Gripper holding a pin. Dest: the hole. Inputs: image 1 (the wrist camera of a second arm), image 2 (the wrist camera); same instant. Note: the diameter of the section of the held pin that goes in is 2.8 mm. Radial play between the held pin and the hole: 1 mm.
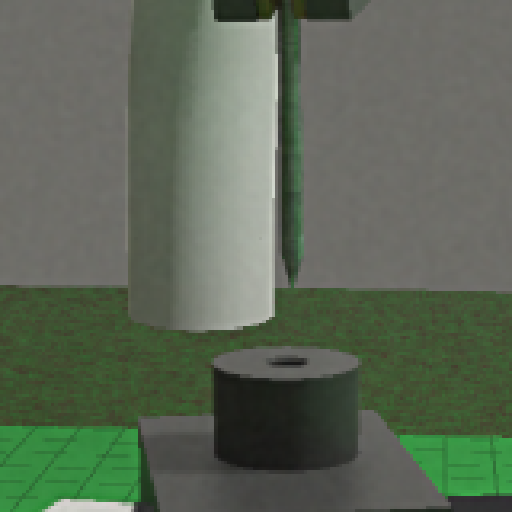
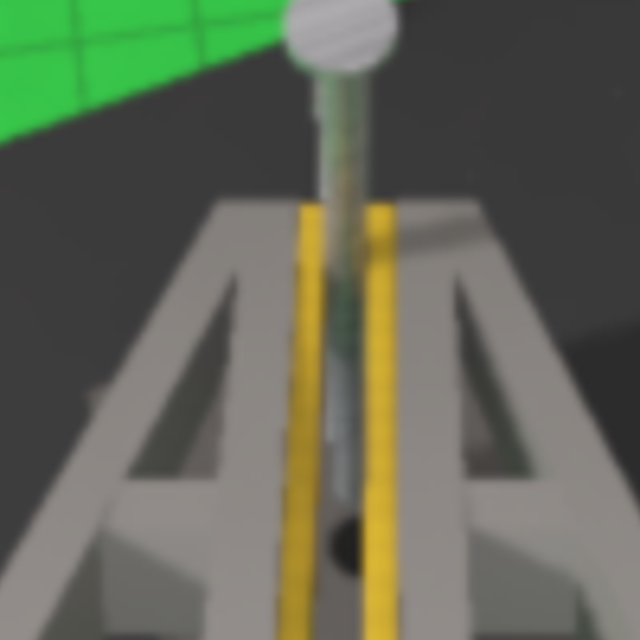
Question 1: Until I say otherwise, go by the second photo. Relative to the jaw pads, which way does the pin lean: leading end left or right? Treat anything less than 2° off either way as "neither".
neither
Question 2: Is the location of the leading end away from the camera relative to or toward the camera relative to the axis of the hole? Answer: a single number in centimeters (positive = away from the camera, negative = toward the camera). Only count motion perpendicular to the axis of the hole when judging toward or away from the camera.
-0.07
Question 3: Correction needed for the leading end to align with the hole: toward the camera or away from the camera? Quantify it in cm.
away, 0.07 cm
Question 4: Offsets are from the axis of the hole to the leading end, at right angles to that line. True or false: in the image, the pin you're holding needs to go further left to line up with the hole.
False
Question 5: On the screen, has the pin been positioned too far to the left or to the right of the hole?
It has been positioned too far to the left.
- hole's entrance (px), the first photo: (286, 361)
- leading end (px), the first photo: (292, 287)
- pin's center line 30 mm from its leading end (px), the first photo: (288, 41)
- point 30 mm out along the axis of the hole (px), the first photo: (284, 118)
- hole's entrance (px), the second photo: (362, 543)
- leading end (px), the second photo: (352, 505)
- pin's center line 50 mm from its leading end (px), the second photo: (344, 173)
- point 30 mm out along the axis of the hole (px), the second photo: (356, 375)
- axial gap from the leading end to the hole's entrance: 0.92 cm
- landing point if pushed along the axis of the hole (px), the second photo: (354, 552)
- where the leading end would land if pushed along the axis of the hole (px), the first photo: (292, 360)
